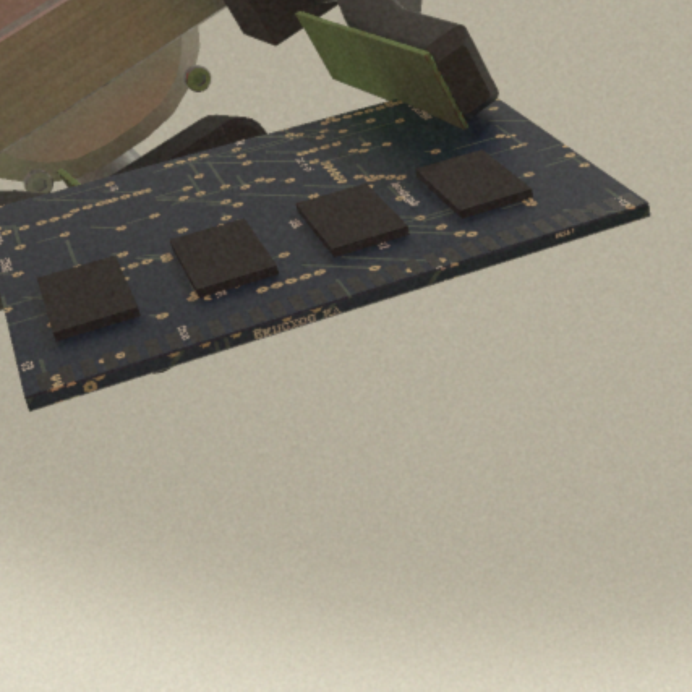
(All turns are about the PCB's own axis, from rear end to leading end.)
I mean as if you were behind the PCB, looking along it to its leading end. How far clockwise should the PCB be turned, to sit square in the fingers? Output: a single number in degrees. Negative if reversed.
17
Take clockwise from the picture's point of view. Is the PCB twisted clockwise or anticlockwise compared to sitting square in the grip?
clockwise
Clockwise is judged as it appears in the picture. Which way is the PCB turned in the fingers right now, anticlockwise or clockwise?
clockwise
